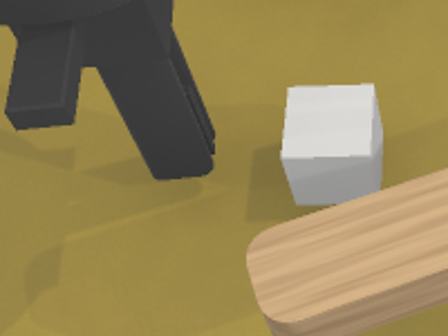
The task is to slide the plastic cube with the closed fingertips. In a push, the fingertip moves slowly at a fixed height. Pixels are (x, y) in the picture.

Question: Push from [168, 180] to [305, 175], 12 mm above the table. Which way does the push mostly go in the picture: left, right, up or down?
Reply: right

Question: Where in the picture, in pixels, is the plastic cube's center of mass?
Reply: [334, 145]

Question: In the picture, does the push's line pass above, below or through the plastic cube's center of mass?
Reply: Below it

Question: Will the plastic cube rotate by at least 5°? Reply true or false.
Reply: true
